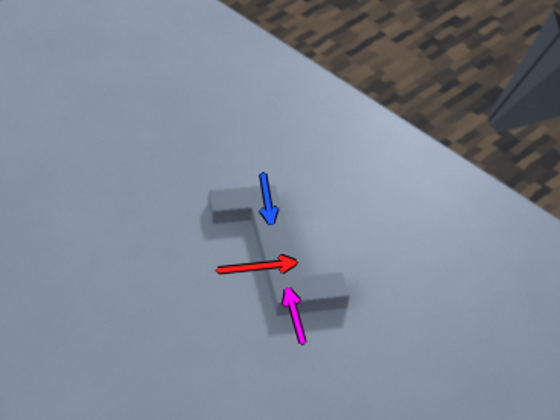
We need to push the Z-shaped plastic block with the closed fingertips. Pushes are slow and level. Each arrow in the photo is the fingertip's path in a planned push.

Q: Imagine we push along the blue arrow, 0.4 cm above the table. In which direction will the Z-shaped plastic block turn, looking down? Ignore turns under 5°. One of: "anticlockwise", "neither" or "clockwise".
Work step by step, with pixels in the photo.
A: The push goes from [263, 175] to [271, 221].
In the photo, it goes mostly down.
The center of mass is at [275, 247].
The push's line passes through the center of mass.
Pushing down, through the center of mass, slides it with almost no turn.
Answer: neither
